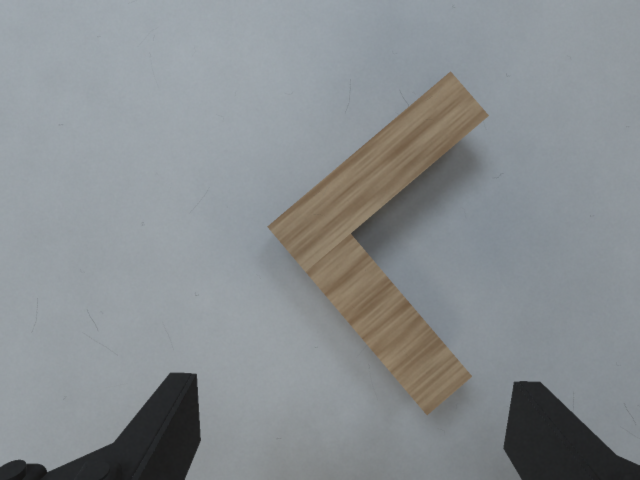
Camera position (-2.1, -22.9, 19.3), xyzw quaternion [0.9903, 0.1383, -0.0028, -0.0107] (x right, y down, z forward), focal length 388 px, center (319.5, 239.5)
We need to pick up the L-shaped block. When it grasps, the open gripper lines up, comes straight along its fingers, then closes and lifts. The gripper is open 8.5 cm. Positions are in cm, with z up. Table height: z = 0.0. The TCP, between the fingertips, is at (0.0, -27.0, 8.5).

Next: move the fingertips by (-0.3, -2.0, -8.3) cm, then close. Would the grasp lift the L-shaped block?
No.

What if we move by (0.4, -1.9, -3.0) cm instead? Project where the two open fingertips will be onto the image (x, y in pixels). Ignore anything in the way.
(221, 428) and (462, 434)

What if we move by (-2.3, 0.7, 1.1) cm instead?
(103, 374) and (446, 382)
